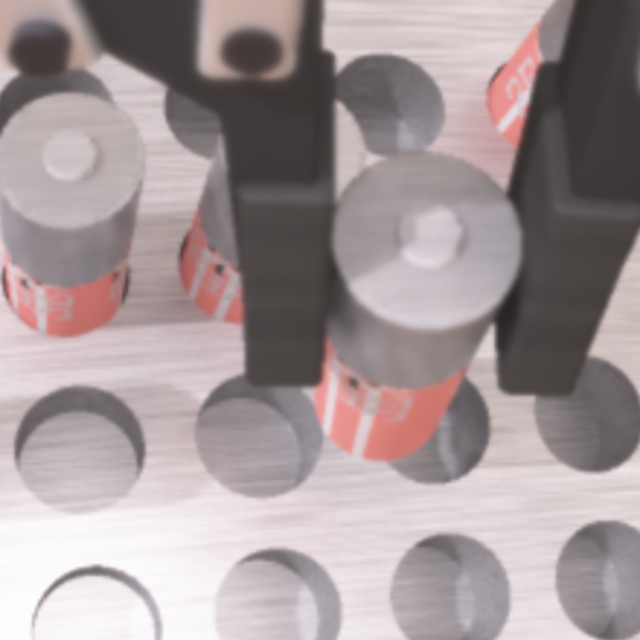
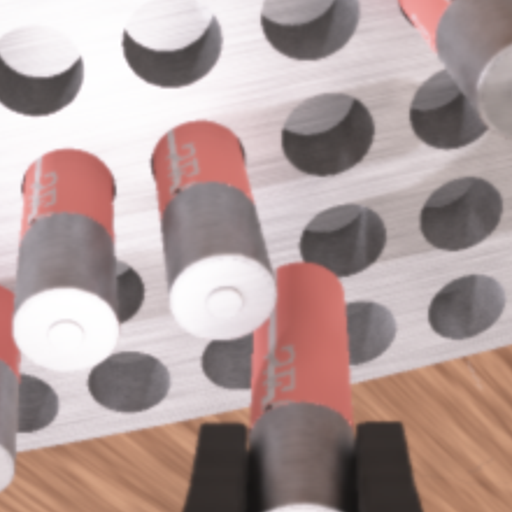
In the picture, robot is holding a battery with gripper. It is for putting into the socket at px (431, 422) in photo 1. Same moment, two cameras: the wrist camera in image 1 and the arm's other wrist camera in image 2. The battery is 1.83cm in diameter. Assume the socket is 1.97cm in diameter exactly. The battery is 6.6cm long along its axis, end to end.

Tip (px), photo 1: (378, 398)
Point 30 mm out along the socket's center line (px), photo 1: (493, 379)
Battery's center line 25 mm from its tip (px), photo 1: (393, 351)
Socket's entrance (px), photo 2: (343, 241)
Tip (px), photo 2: (300, 297)
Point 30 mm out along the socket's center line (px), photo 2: (375, 326)
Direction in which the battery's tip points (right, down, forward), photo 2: [-0.02, -0.47, 0.89]
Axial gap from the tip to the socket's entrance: 16.9 mm
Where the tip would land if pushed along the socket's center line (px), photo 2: (286, 250)
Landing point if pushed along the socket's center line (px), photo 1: (352, 422)
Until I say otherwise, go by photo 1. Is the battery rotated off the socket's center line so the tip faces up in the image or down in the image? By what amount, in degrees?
1 degree down
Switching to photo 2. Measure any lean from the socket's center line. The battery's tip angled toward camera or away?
away
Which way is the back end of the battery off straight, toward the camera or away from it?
Toward the camera, by 3°.
